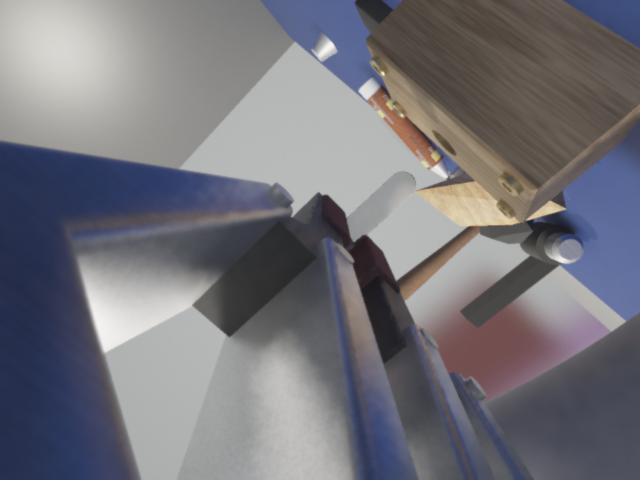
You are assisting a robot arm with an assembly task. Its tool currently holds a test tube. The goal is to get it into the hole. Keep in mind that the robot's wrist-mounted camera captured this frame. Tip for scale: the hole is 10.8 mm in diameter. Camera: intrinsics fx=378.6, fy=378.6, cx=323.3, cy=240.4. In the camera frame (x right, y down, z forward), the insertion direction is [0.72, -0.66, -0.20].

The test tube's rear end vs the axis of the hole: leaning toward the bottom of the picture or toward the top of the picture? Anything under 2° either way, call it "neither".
neither
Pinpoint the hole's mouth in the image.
(444, 143)
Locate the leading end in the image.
(412, 175)
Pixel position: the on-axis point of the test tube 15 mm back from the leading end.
(376, 208)
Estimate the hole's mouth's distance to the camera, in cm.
12.5 cm
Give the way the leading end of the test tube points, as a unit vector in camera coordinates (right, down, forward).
[0.72, -0.66, -0.20]
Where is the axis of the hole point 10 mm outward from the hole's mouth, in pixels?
(419, 166)
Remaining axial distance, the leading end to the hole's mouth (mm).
13 mm
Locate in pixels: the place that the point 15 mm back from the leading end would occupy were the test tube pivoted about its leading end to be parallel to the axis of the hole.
(376, 208)
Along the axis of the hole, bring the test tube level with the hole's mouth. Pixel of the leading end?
(445, 145)
